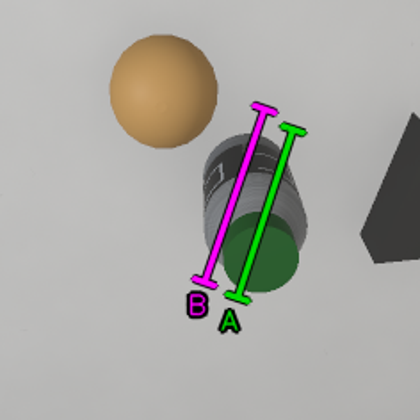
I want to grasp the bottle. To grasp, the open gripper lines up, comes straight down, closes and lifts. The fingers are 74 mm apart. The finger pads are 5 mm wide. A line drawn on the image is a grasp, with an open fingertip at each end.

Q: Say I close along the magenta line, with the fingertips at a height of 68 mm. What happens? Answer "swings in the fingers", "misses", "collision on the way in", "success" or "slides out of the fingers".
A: slides out of the fingers
